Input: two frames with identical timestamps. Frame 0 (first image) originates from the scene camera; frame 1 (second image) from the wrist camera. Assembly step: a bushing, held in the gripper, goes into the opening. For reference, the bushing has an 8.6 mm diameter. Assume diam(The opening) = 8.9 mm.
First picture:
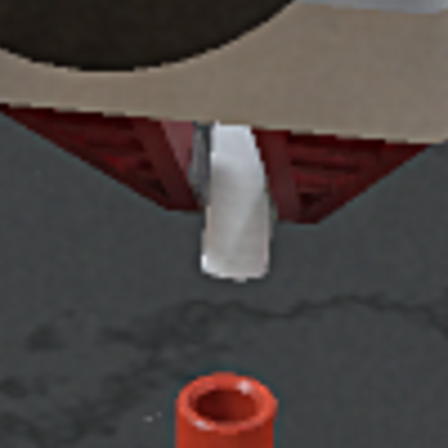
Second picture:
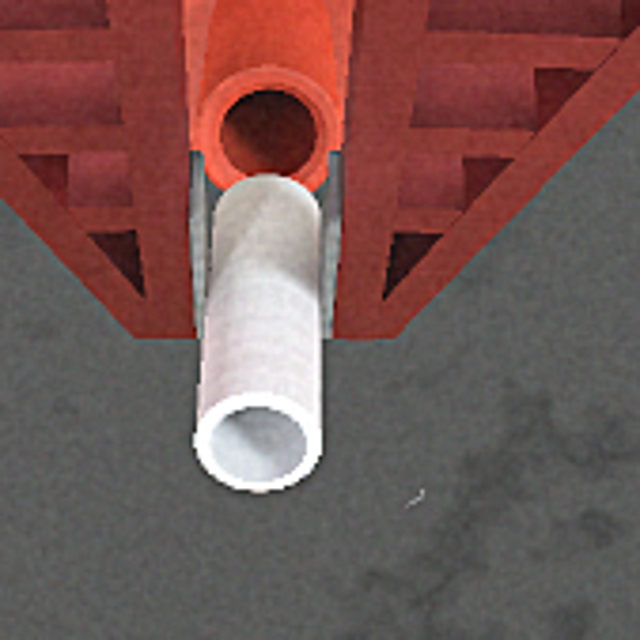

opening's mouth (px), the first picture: (226,400)
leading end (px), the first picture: (234,267)
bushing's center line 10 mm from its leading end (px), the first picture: (241,192)
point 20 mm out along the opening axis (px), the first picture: (233,272)
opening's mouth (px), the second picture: (268,138)
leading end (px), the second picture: (267,220)
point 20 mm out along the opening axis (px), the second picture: (267,209)
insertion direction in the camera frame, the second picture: [-0.06, -0.56, 0.83]
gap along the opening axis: 20 mm
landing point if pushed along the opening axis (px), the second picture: (267,146)
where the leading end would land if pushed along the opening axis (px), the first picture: (227,397)

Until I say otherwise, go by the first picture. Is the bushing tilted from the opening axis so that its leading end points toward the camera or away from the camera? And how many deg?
12 deg toward

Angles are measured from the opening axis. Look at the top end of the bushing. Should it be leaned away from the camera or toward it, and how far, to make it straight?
Toward the camera, 12 degrees

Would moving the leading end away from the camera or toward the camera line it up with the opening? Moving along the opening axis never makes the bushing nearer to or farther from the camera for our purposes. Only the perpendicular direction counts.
toward

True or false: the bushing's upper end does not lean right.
false

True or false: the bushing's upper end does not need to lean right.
true

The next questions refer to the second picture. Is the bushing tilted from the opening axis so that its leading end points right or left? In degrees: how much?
1 deg right
